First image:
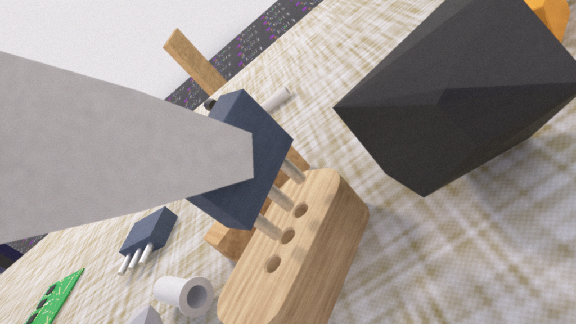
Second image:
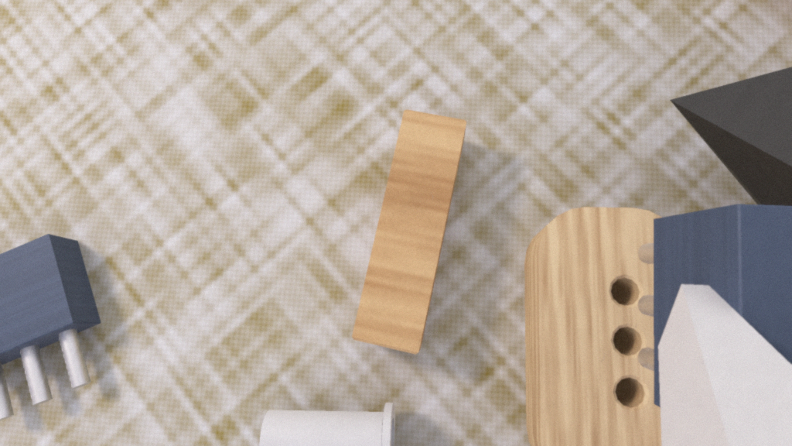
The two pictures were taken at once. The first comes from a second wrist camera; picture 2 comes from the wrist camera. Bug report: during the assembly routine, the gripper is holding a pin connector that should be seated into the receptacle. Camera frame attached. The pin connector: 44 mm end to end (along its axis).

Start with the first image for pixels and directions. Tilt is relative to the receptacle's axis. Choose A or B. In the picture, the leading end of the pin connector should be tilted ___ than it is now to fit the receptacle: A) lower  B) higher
A

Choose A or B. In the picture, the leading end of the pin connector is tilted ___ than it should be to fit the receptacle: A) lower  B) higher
B

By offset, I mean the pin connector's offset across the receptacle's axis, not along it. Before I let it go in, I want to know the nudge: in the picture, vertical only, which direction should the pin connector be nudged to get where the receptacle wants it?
Down

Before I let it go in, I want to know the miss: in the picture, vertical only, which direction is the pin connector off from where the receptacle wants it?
Up

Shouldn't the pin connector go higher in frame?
No

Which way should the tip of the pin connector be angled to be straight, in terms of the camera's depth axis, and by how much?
Toward the camera, 6°

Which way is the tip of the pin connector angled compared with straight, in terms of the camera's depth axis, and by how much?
Away from the camera, 6°
